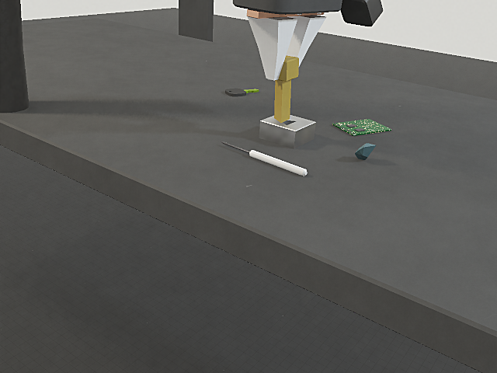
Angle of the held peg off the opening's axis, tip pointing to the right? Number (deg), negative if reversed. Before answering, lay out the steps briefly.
Tip at (281, 120)
50 mm back along its center line: (283, 69)
If it were straight, that would be at (286, 69)
The difference has a component of 3.0 px to the left
At about 1.06 px/mm, that's 3.0 / 1.06 = 2.8 mm
Its top leans asin(2.8 / 50) = 3° that way, so its tip points to the right
So: 3

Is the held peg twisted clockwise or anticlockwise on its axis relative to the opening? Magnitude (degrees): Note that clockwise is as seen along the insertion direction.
Hard to tell from this view: probably between 26° clockwise and 4° anticlockwise. I'd look again from closer, or from another side.

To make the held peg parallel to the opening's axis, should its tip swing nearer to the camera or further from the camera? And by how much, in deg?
1° nearer

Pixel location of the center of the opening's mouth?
(287, 121)

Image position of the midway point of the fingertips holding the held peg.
(280, 77)

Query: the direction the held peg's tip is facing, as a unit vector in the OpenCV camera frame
[0.00, 0.89, 0.45]

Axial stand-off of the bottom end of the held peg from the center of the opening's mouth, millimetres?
1.7 mm

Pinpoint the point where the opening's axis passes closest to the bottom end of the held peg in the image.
(287, 120)

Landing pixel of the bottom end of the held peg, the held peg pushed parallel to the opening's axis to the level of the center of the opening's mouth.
(281, 121)
